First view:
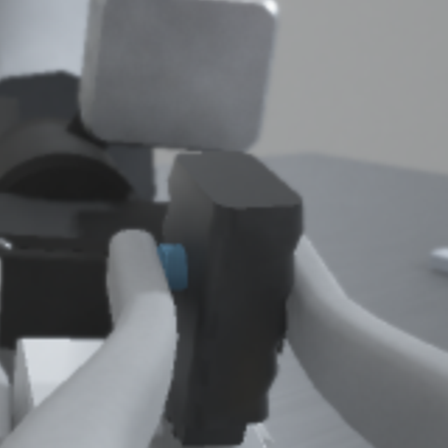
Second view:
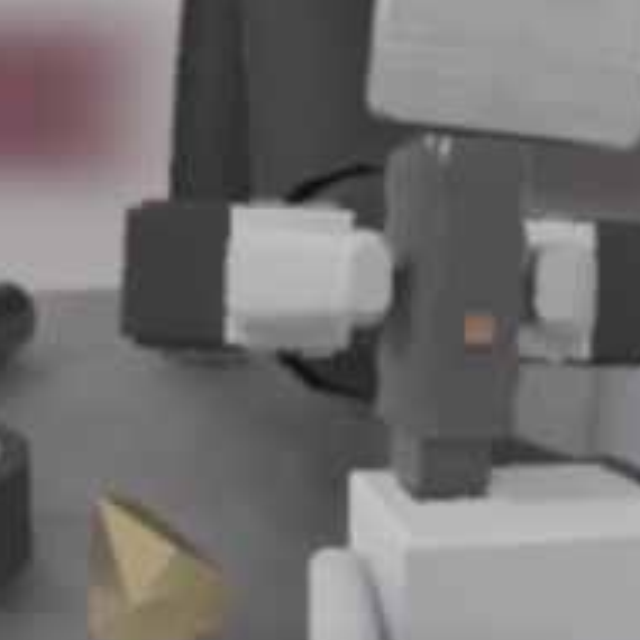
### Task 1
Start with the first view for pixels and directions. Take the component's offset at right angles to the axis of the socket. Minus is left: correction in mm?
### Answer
-0.6 mm
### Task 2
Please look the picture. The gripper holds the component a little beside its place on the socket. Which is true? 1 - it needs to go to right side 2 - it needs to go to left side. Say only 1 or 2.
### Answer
2
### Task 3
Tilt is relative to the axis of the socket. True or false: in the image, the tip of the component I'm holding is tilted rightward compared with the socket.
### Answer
True
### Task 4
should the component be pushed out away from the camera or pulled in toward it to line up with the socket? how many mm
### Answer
pushed out away from the camera, 1.6 mm
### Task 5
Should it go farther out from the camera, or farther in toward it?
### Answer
Farther out from the camera, 1.6 mm.
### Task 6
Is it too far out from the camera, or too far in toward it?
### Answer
Too far in toward the camera, 1.6 mm.
